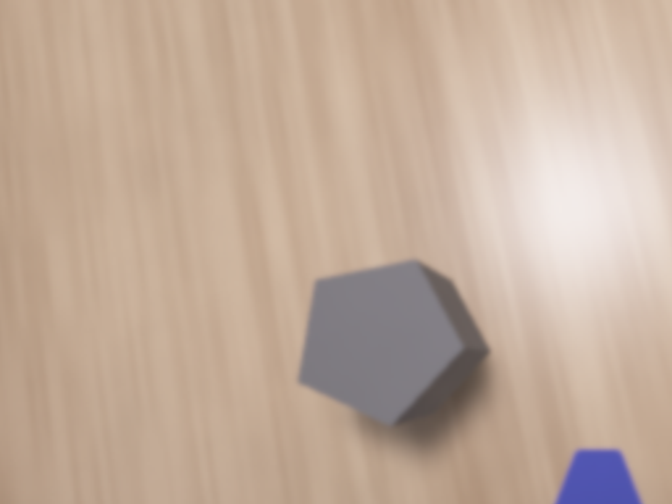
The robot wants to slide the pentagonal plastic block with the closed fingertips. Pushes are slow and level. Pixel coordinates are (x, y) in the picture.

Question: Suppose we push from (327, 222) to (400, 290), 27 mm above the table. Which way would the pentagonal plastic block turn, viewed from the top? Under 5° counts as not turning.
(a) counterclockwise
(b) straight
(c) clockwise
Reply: c
